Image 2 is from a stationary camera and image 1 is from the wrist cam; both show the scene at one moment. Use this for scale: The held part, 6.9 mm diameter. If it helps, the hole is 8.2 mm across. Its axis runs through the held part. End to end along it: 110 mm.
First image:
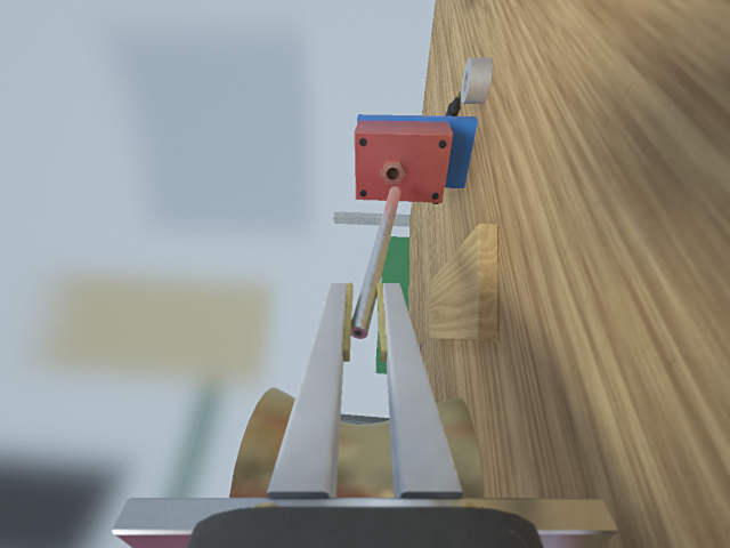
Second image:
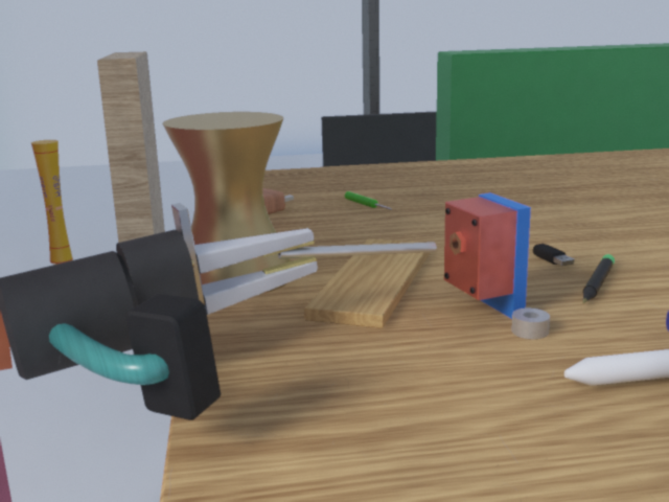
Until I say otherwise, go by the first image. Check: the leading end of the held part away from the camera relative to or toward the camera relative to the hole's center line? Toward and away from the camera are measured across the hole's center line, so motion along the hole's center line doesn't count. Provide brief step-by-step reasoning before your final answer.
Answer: The first image: tip at (395, 191), hole at (392, 173)
The second image: tip at (433, 247), hole at (455, 243)
Let g be the gap along the axis, d the offset away from the first image's camera, and s the offset to the right in the first image
s ≈ 2.1 mm
In the first image it looks 10.3 mm out along the axis: 0.36 g + 0.93 d - 0.01 s = 10.3
In the second image it looks 14.7 mm out along the axis: 0.86 g + 0.48 d + 0.17 s = 14.7
Solving: g = 13.4 mm, d = 5.9 mm
Final answer: Away

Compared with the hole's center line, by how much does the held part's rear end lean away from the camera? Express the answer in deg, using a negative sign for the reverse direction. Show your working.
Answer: Tip at (395, 191)
50 mm back along its center line: (383, 237)
If it were straight, that would be at (393, 234)
The difference has a component of 3.7 px away from the camera
At about 1.75 px/mm, that's 3.7 / 1.75 = 2.1 mm
Its rear end leans asin(2.1 / 50) = 2° that way, so its tip points toward the camera
Final answer: 2

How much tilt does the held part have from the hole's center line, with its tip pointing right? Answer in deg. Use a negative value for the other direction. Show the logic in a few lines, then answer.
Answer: Tip at (395, 191)
50 mm back along its center line: (383, 237)
If it were straight, that would be at (393, 234)
The difference has a component of 10.3 px left
At about 2.04 px/mm, that's 10.3 / 2.04 = 5.0 mm
Its rear end leans asin(5.0 / 50) = 6° that way, so its tip points right
Final answer: 6
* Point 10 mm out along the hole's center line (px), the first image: (392, 180)
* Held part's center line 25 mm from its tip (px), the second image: (400, 248)
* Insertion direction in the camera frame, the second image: [0.92, -0.15, 0.37]
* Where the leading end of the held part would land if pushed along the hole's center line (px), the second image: (450, 244)
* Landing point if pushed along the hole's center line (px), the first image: (395, 182)
